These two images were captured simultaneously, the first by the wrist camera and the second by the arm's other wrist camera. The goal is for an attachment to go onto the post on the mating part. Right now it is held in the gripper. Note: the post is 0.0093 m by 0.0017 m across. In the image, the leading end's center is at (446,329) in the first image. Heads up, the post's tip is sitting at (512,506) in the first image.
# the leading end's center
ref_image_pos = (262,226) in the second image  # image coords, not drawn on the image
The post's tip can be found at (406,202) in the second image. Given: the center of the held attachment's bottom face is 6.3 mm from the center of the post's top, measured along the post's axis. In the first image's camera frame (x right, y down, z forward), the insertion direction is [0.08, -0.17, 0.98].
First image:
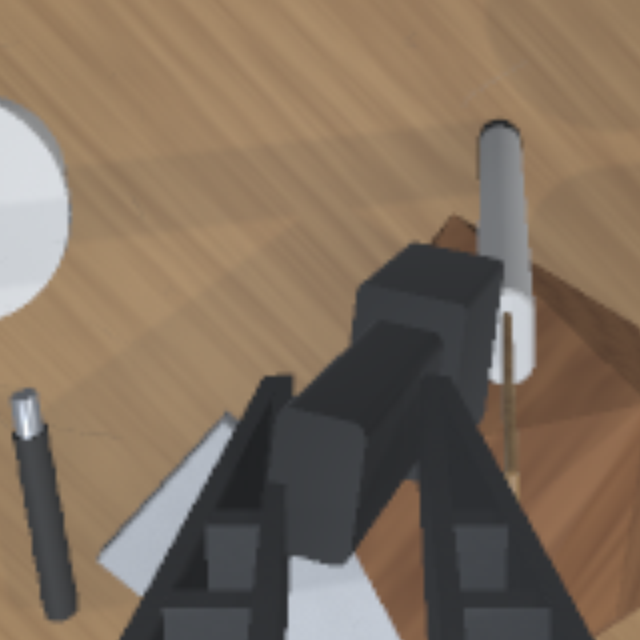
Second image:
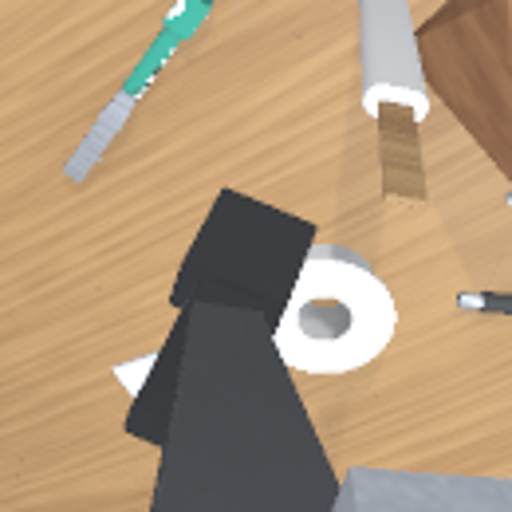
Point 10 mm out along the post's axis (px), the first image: (514,551)
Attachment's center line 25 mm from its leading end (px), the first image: (393,392)
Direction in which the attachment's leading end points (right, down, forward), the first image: [0.28, 0.00, 0.96]
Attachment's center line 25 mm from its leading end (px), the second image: (221,315)
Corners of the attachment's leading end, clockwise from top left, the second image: (223,184), (319,224), (300,266), (208,227)
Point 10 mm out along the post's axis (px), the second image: (408,228)
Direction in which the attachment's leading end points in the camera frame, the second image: [0.32, -0.48, 0.82]
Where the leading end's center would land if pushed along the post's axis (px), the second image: (265,210)
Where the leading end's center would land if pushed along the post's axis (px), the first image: (447,308)

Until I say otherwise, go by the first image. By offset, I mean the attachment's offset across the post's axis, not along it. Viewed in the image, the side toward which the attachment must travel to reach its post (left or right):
Right

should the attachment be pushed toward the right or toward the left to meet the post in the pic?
toward the right

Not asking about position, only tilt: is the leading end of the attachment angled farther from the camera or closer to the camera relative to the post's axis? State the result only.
Farther

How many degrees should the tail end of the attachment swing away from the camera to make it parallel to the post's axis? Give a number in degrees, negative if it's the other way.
9

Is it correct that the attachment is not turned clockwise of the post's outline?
No

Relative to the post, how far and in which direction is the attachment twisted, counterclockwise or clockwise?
It's twisted 7° clockwise.

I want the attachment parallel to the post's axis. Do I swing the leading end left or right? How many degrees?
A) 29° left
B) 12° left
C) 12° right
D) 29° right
B

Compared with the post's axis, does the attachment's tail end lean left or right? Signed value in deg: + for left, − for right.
12

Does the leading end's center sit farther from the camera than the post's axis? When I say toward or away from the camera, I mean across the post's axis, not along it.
No

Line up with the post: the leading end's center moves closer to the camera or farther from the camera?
Farther

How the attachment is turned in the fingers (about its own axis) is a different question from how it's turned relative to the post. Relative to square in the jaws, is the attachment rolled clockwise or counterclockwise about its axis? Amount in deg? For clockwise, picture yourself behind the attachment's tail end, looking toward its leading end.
8° clockwise

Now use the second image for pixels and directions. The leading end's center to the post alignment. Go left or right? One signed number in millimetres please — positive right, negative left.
27.8

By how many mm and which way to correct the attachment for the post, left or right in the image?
27.8 mm right
